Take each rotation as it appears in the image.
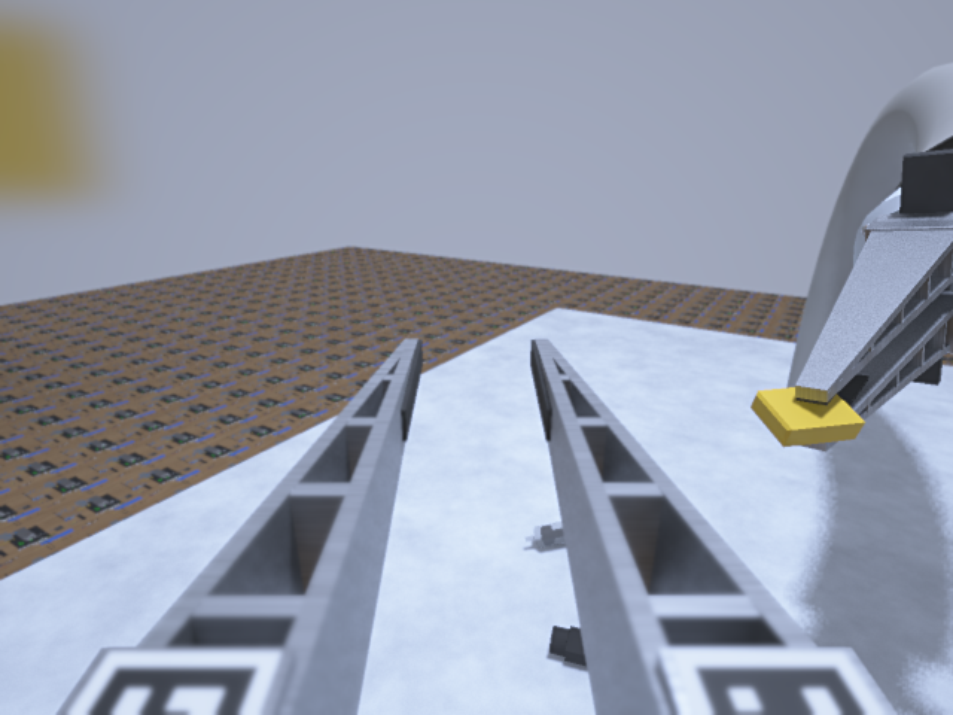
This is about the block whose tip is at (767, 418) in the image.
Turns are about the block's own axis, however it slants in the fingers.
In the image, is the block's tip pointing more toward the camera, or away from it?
toward
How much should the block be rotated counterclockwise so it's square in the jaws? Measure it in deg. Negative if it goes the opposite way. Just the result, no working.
+18
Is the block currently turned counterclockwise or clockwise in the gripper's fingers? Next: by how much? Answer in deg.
clockwise, 18 degrees
